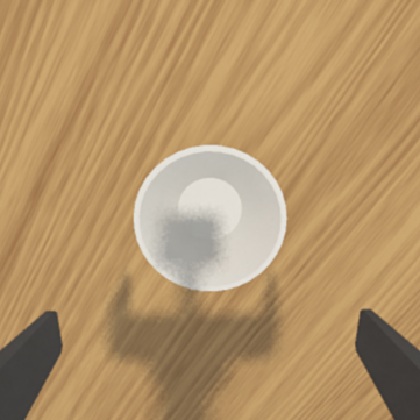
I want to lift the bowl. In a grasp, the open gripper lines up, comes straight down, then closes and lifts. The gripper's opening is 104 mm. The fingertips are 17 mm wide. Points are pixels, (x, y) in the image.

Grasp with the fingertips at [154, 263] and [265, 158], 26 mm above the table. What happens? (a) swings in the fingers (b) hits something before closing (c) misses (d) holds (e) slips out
d
